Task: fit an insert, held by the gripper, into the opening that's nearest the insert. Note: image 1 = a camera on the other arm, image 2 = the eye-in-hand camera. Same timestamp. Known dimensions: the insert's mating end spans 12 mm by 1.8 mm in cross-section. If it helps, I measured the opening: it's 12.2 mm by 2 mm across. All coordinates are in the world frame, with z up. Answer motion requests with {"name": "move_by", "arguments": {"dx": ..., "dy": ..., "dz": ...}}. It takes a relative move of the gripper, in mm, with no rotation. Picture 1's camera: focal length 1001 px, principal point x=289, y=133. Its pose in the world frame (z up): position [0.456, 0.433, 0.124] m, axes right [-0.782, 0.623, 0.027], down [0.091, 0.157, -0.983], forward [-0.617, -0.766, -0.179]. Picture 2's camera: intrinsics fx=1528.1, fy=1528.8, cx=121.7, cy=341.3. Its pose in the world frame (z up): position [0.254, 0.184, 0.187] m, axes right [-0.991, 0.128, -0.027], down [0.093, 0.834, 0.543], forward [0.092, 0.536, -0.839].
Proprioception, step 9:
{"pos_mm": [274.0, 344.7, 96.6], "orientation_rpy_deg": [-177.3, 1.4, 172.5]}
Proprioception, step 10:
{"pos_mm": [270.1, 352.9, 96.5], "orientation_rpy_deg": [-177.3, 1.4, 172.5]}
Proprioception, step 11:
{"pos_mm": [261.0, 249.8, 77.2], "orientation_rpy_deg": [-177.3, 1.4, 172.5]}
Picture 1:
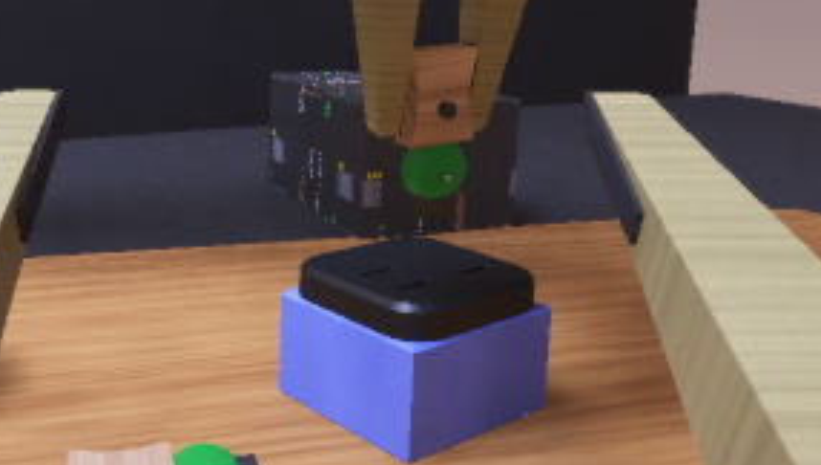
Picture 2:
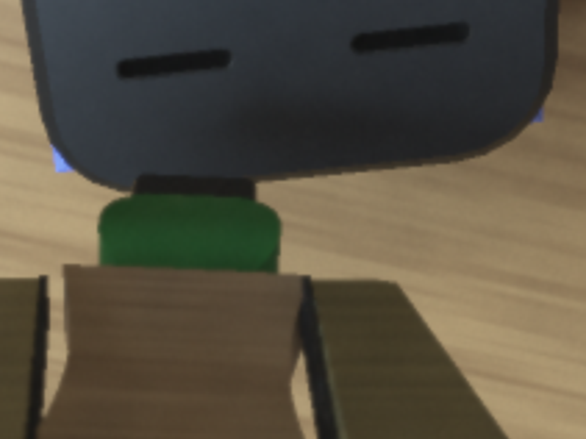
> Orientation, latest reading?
[-177.3, 1.4, 172.5]
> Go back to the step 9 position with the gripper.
{"name": "move_by", "arguments": {"dx": 13.0, "dy": 94.9, "dz": 19.4}}
